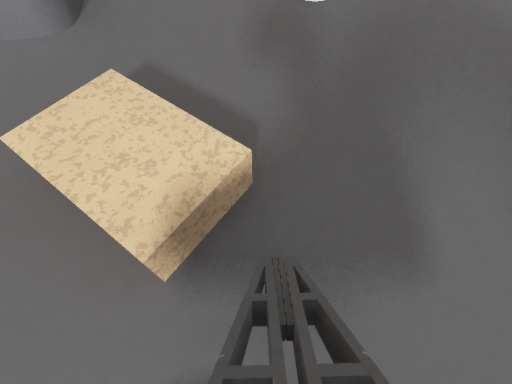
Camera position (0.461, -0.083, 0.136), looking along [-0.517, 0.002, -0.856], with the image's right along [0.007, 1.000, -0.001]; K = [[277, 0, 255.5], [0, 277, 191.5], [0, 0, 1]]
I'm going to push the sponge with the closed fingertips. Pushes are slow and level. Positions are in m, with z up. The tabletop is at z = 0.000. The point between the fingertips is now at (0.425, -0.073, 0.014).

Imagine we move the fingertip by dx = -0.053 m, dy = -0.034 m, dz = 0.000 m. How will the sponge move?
It slides, and turns counterclockwise by about 15° (seen from above).
